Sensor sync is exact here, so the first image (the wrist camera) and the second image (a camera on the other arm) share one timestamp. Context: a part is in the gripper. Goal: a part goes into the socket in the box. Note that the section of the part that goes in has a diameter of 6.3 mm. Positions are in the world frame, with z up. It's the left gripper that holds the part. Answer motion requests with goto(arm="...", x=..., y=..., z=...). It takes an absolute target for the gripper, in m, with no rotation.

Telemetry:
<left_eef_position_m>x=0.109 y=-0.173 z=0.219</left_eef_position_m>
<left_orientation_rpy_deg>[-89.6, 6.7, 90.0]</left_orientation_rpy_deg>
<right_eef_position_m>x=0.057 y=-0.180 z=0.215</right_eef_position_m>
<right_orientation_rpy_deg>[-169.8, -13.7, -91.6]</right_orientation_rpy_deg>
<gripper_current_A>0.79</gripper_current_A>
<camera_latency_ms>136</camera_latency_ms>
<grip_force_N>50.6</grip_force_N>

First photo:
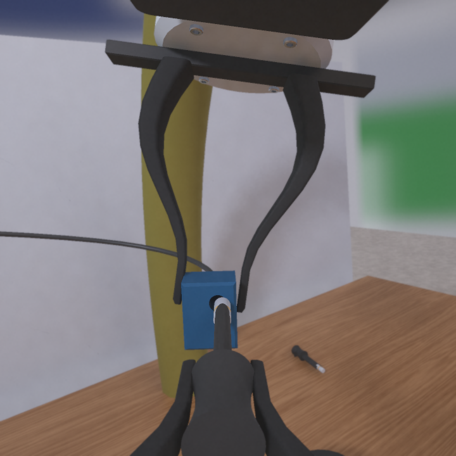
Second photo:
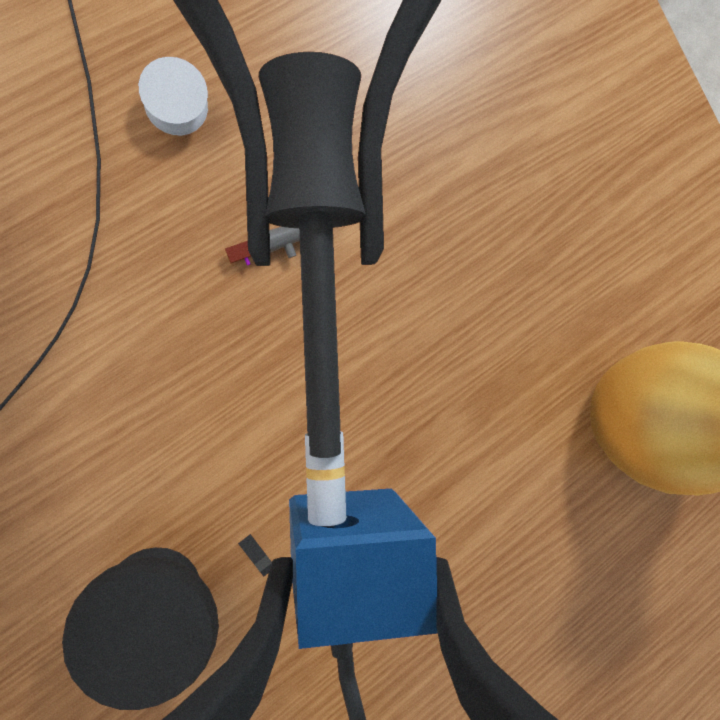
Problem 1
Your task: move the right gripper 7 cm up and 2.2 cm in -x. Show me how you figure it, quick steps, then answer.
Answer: Now at x=0.057 y=-0.180 z=0.215
Move by x=-0.022 y=0.000 z=0.070
x: 0.057 - 0.022 = 0.035
y: -0.180 + 0.000 = -0.180
z: 0.215 + 0.070 = 0.285
So: goto(arm="right", x=0.035, y=-0.180, z=0.285)
